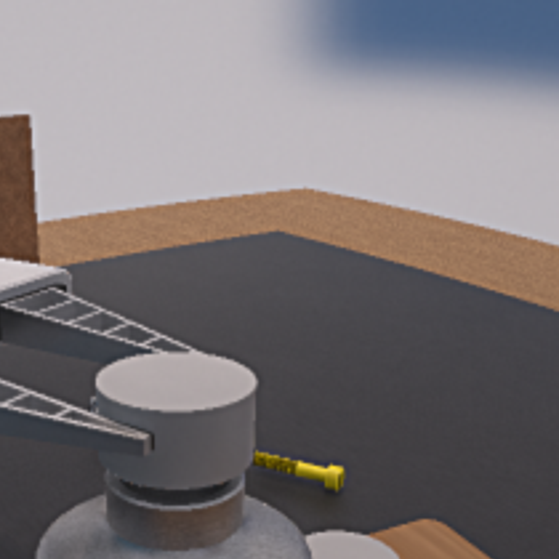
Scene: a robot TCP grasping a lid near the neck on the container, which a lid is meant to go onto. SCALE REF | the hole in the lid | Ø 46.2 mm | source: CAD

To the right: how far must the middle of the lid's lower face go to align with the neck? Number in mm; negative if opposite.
-0.1
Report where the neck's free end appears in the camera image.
(175,472)
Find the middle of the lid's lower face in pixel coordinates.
(175,452)
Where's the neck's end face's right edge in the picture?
(242,472)
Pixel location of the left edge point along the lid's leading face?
(98,452)
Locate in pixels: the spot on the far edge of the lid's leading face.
(175,421)
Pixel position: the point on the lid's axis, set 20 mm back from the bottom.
(176,394)
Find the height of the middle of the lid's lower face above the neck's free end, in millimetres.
6.9 mm
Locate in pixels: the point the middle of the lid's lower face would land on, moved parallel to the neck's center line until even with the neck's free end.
(175,472)
